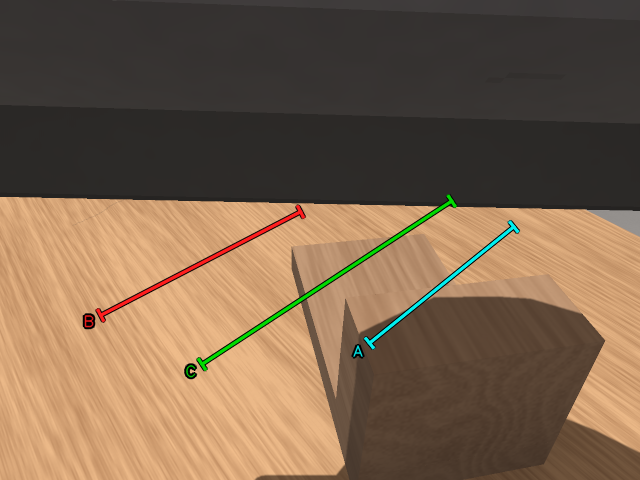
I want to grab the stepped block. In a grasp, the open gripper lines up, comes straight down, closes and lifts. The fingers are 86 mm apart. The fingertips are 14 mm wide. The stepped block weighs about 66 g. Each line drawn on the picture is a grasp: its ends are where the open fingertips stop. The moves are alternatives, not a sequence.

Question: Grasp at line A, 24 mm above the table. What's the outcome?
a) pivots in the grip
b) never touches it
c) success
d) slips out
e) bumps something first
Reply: e

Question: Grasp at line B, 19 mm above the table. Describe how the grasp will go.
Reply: The fingers miss it, and close on air.

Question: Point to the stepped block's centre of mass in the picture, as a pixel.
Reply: (420, 351)
